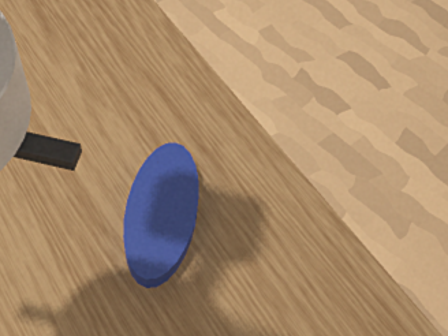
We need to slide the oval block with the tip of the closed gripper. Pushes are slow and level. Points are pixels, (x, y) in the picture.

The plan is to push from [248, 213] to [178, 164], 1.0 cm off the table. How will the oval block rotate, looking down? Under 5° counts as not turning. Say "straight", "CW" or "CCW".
CCW

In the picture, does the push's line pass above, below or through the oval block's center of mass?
Above it

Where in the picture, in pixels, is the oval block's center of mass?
[161, 211]

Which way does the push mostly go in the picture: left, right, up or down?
left
